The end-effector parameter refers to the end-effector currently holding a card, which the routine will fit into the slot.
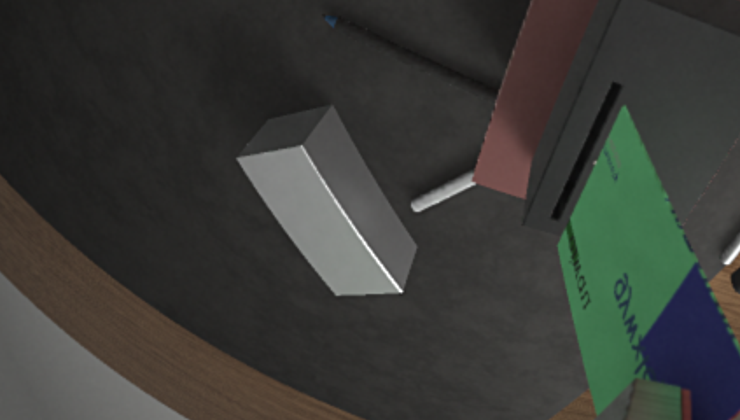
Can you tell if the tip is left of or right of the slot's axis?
right
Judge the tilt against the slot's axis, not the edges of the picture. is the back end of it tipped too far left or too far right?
right
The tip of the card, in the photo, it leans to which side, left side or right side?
left
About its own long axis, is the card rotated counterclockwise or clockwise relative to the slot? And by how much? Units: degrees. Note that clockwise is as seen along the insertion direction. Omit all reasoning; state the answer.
0.8 deg clockwise
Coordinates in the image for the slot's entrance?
(582, 158)
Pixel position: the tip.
(588, 181)
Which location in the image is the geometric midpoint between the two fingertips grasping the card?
(670, 416)
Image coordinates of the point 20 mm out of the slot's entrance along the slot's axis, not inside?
(581, 202)
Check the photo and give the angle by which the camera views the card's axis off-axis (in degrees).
40.8
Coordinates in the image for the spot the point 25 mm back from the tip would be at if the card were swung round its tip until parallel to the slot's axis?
(587, 244)
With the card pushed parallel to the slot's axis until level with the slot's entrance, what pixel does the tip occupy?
(588, 162)
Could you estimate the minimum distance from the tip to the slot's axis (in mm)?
2.3
